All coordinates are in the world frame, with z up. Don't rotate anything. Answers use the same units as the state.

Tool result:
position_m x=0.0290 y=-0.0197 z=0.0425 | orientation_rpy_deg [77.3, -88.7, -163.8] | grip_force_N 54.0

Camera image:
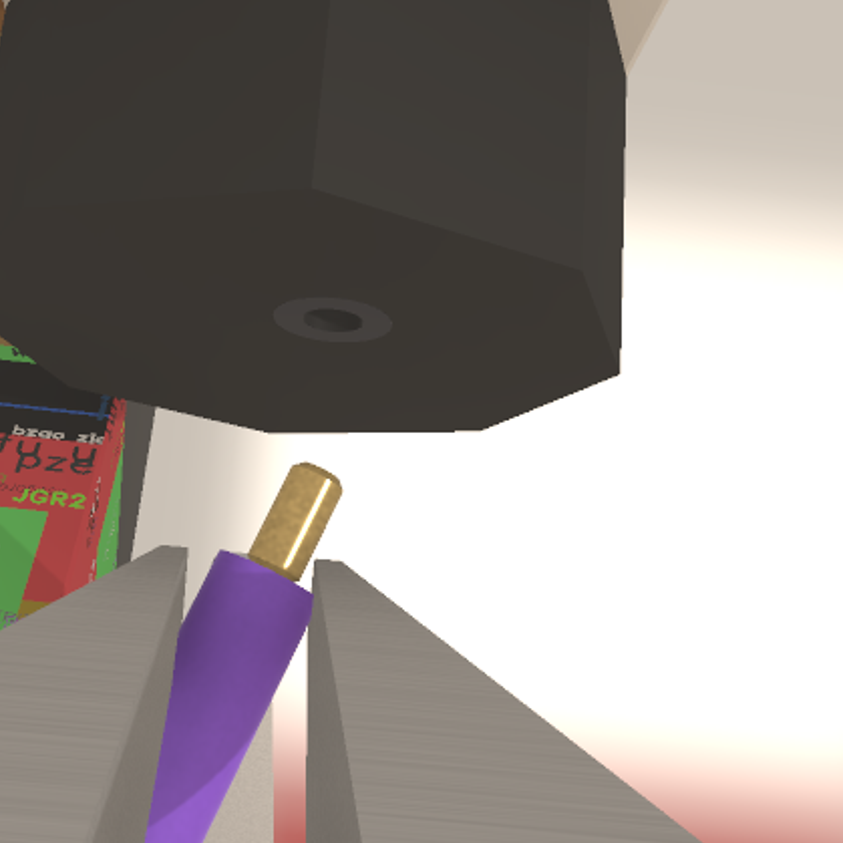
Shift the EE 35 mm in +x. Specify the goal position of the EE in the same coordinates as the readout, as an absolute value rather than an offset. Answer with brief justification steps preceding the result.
Now at x=0.0290 y=-0.0197 z=0.0425
Move by x=0.0350 y=0.0000 z=0.0000
x: 0.0290 + 0.0350 = 0.0640
y: -0.0197 + 0.0000 = -0.0197
z: 0.0425 + 0.0000 = 0.0425
Final answer: x=0.0640 y=-0.0197 z=0.0425
